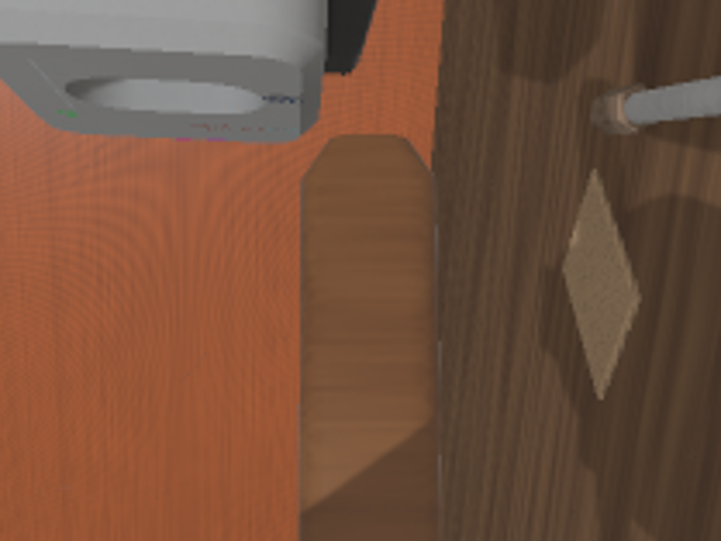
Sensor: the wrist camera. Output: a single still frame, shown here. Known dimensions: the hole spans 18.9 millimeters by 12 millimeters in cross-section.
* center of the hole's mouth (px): (166, 96)
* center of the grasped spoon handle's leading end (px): (368, 141)
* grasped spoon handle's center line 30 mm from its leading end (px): (369, 448)
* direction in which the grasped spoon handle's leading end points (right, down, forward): [0.00, -0.99, 0.17]
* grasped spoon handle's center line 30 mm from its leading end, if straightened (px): (358, 448)
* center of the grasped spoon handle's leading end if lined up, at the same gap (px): (164, 130)
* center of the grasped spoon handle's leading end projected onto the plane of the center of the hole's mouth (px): (369, 108)
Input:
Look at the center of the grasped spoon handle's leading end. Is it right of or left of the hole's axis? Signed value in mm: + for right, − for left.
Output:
19.7
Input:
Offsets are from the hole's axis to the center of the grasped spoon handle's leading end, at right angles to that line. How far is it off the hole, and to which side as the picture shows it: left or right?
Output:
19.7 mm to the right
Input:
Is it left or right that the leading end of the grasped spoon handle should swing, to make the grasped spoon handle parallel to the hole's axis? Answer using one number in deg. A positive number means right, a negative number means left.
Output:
1.3
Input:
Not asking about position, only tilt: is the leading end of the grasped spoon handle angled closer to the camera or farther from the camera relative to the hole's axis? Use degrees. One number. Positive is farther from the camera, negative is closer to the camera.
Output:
7.7
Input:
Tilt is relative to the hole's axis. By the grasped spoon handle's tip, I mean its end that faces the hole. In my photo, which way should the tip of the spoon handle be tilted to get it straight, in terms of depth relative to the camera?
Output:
Toward the camera
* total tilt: 7.8 degrees
